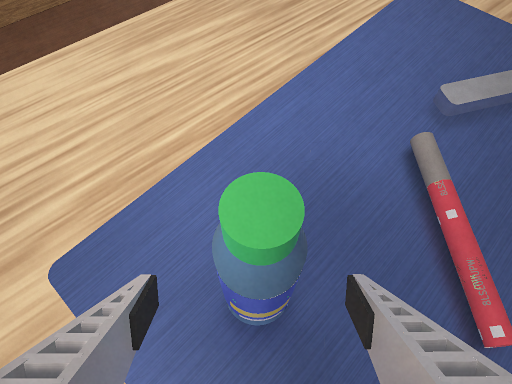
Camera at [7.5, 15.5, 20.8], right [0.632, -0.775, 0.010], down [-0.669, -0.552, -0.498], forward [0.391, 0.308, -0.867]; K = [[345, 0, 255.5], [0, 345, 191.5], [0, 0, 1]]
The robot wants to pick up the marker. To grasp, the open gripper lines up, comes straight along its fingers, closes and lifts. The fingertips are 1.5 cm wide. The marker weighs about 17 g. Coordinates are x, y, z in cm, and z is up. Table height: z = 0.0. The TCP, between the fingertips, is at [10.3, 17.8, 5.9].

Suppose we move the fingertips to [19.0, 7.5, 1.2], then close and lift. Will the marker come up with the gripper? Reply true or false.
true

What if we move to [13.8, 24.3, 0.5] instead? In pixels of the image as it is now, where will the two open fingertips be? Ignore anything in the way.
[149, 207] and [270, 207]

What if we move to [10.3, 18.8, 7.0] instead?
[136, 269] and [332, 269]
